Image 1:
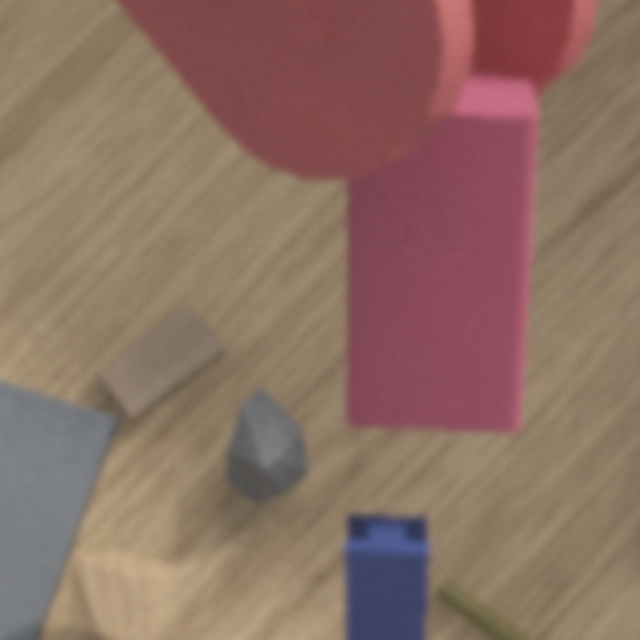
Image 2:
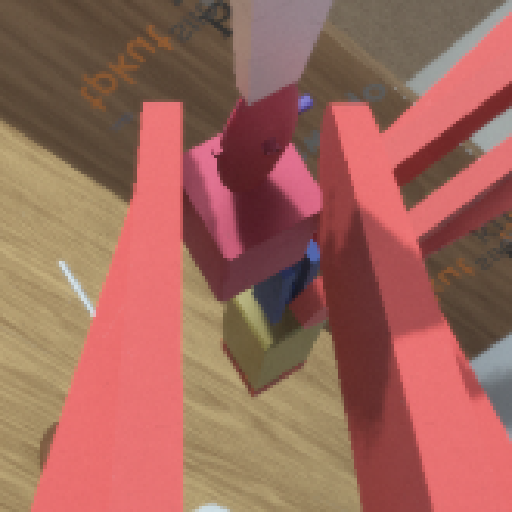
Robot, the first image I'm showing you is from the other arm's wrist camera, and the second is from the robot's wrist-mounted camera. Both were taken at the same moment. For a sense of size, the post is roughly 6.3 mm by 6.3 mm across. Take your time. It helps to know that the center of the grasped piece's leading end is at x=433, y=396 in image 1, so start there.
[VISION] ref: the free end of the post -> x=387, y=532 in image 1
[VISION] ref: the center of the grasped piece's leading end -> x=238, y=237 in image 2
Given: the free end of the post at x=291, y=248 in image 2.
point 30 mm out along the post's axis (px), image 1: x=395, y=143
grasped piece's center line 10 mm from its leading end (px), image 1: x=437, y=274
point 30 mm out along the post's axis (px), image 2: x=307, y=188
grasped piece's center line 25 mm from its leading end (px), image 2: x=249, y=180
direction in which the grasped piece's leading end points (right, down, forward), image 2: [-0.02, 0.34, 0.94]
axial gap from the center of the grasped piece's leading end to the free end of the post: 9 mm
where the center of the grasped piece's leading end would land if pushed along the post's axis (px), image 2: x=237, y=252
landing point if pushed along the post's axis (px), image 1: x=429, y=496

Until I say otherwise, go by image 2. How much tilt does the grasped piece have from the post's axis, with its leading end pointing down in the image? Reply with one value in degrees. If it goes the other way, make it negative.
1

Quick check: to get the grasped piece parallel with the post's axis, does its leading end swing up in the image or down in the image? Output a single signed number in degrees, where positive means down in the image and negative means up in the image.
-1

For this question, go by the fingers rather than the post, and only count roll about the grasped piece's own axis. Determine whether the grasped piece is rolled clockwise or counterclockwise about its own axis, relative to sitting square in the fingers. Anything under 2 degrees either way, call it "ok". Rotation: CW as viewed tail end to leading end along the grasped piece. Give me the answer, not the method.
counterclockwise

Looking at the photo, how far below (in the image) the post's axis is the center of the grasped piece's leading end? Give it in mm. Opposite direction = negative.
1

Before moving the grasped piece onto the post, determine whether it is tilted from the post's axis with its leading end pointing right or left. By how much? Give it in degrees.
2 degrees left

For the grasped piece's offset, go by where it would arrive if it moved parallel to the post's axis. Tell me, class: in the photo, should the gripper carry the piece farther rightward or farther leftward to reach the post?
It should carry it farther rightward.
